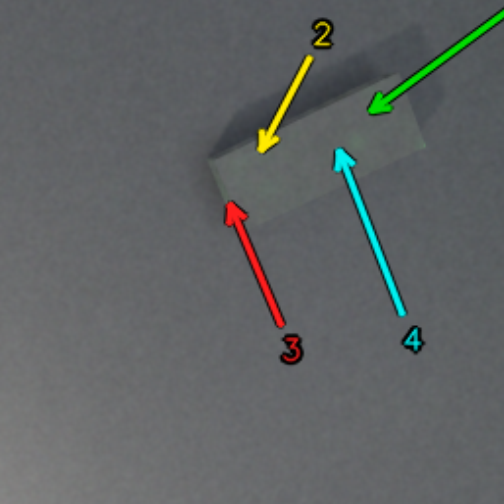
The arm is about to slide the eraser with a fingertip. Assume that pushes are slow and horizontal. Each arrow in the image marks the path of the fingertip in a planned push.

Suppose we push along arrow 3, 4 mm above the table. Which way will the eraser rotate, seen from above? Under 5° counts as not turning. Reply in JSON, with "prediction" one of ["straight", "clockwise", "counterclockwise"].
{"prediction": "clockwise"}
